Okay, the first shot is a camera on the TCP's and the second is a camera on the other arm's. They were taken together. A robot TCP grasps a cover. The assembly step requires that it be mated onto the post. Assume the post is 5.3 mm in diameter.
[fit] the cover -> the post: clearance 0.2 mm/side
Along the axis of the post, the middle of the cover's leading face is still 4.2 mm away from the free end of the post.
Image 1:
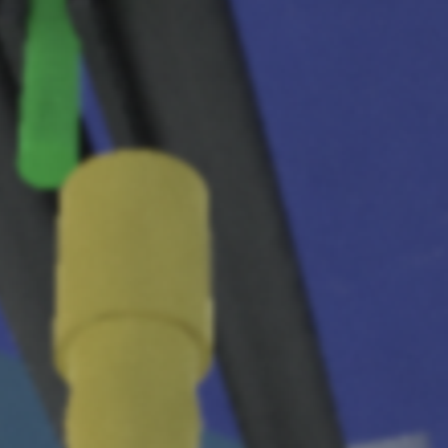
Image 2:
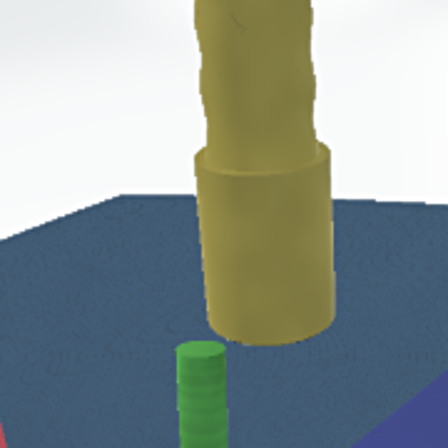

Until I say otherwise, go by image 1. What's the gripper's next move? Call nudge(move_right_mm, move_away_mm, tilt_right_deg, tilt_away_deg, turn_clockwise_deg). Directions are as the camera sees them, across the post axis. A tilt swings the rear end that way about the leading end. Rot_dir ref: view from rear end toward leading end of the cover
nudge(-7.8, -0.4, 1, -10, 0)
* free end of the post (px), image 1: (47, 165)
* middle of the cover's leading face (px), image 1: (134, 197)
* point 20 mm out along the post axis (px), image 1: (41, 313)
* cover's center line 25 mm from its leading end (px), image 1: (133, 429)
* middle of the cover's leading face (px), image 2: (271, 316)
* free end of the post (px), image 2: (200, 348)
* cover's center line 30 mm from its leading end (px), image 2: (254, 29)
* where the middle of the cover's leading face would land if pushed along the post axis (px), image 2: (271, 354)
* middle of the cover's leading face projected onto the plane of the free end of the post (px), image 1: (133, 169)
